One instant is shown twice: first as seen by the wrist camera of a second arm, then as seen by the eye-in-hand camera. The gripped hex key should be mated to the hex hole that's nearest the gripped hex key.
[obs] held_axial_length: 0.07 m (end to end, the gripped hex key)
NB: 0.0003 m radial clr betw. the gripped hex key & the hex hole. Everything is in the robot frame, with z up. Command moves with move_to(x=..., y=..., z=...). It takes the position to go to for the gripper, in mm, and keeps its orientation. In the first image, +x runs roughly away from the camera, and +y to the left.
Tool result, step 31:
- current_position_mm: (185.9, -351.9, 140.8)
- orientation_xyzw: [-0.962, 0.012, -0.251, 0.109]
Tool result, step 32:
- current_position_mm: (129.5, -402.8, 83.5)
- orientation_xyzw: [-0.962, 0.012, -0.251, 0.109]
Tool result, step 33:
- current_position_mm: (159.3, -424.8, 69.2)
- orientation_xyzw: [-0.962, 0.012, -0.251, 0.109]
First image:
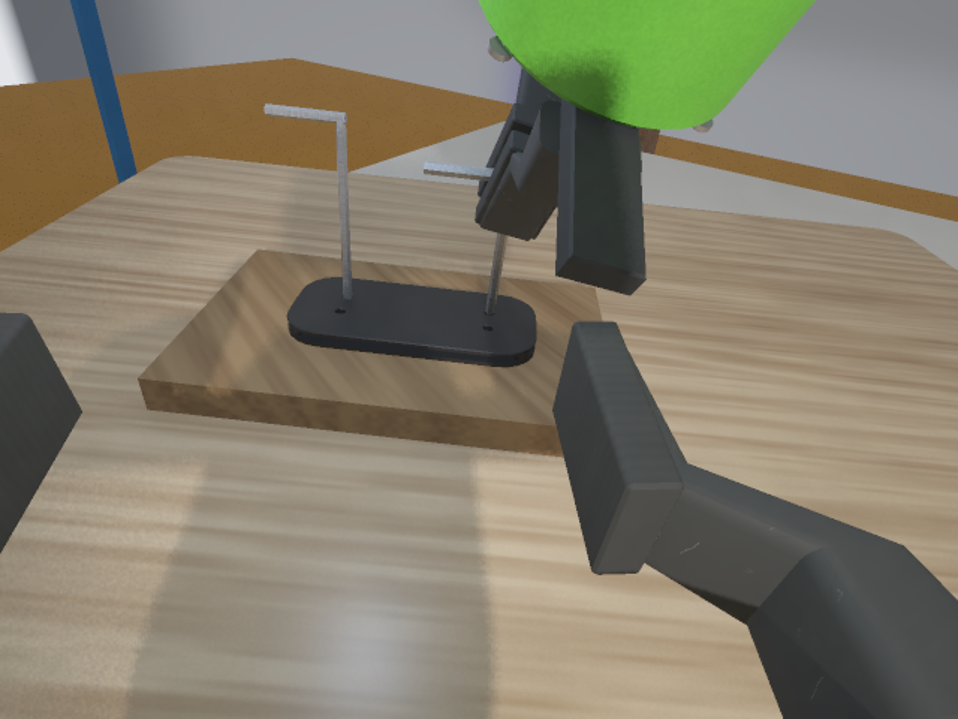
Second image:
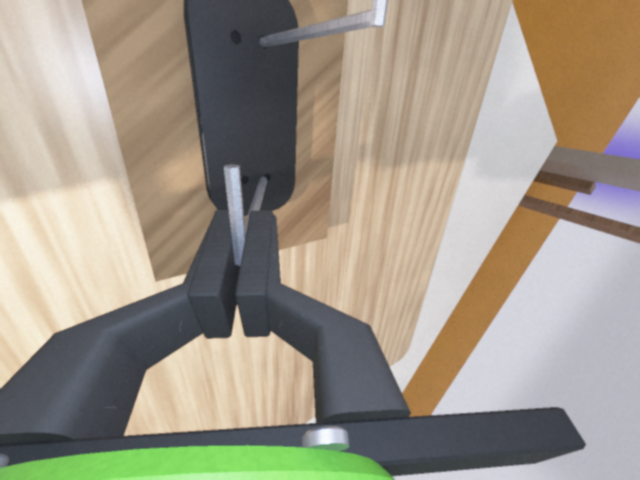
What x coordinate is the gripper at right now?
159.3 mm
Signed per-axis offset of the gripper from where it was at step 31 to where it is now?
(-26.6, -72.9, -71.6)
